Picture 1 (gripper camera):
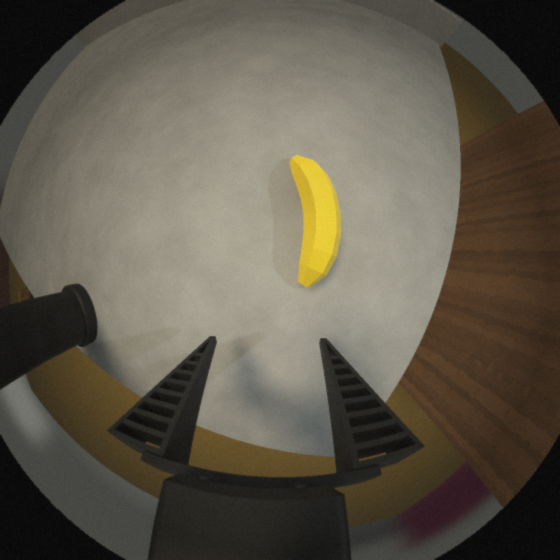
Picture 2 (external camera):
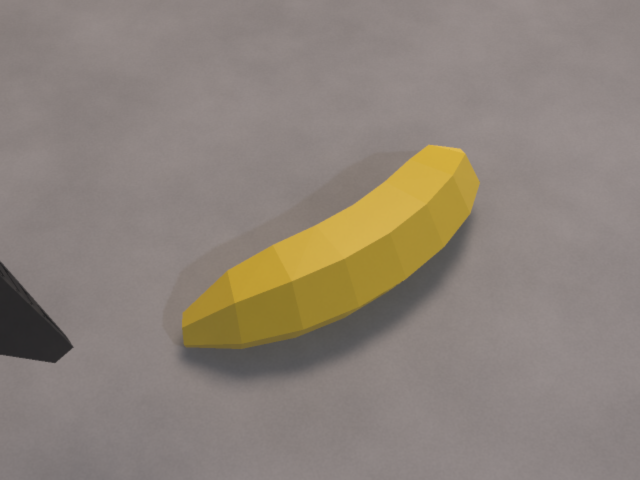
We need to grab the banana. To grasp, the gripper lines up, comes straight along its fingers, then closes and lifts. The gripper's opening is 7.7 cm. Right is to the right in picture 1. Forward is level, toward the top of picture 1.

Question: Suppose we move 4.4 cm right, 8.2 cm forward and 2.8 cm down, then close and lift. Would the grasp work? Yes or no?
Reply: Yes
